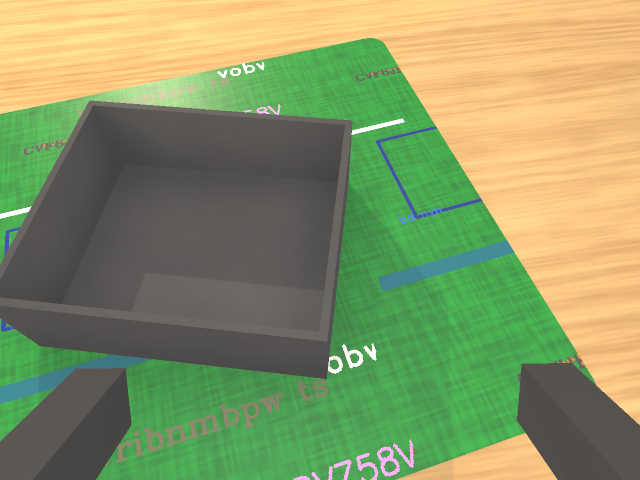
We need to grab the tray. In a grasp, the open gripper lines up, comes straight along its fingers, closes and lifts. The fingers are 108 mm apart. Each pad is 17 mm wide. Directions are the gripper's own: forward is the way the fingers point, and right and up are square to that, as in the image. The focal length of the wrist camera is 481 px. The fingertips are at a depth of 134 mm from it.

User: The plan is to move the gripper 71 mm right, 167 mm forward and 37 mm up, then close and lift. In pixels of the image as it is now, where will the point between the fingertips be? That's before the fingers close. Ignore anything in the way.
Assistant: (440, 188)

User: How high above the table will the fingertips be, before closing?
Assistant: 28 mm

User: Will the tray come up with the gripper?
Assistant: No.

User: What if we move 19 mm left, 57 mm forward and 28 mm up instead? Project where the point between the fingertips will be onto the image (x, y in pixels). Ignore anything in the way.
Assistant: (271, 247)

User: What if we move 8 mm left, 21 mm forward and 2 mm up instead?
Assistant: (298, 352)

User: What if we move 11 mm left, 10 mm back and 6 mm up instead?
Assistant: (280, 391)
